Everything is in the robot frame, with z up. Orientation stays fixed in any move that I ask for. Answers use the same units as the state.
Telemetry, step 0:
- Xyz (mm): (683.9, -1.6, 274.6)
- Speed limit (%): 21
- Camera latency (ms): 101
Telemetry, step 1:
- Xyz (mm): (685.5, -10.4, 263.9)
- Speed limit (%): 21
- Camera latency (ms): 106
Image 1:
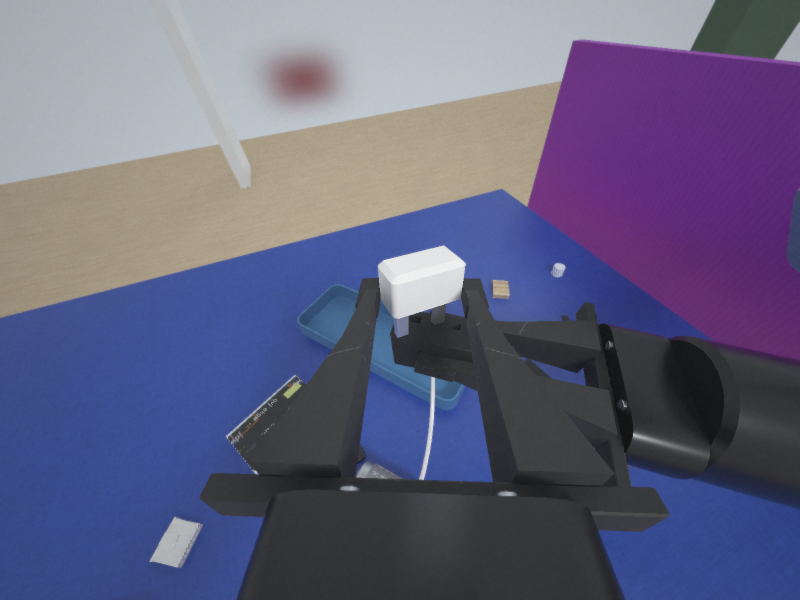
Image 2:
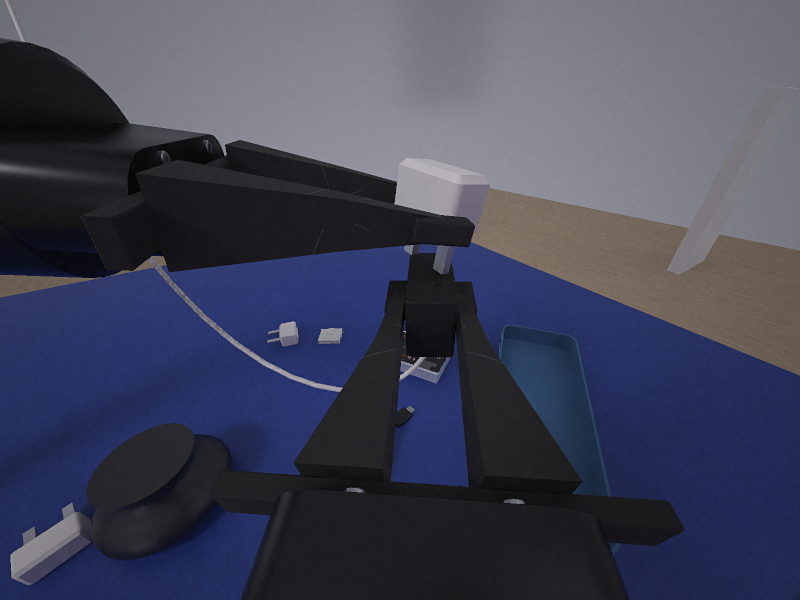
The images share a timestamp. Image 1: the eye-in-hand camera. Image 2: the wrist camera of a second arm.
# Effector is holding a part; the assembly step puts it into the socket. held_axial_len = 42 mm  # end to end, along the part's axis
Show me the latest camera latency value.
106 ms
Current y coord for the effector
-10.4
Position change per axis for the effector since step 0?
(1.6, -8.8, -10.7)
